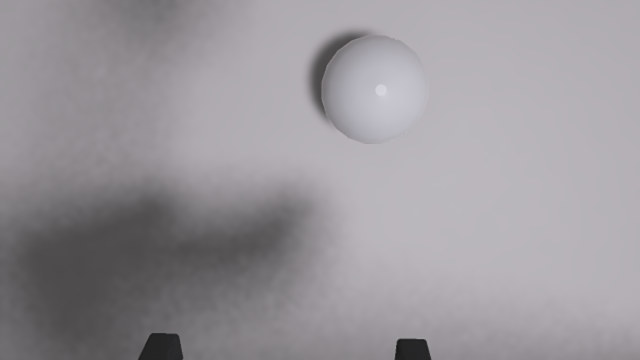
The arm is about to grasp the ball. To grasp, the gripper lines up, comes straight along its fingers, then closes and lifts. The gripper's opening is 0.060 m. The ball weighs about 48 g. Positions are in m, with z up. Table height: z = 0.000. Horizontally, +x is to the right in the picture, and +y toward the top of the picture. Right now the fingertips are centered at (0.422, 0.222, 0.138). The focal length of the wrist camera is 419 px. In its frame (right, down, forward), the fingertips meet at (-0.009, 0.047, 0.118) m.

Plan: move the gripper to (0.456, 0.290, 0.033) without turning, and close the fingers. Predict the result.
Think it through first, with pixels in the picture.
Open fingertips: (313, 97) and (435, 98)
Their height above the table: 0.033 m
Way in: clear.
The fingers overlap it by 0.020 m from their tips.
Width at the pads: 0.050 m
Once gripped, the pads press on it about 10° from head-on.
Weight: about 48 g
Center of mass: (374, 90)
The pads can hold that.
Answer: It's held firmly, and lifts cleanly.

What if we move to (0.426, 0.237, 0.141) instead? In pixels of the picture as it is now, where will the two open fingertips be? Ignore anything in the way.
(187, 298) and (411, 302)

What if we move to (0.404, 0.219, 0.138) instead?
(119, 354) and (330, 359)

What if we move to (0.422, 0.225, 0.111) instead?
(208, 291) and (383, 295)

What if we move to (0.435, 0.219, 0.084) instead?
(257, 274) and (404, 277)
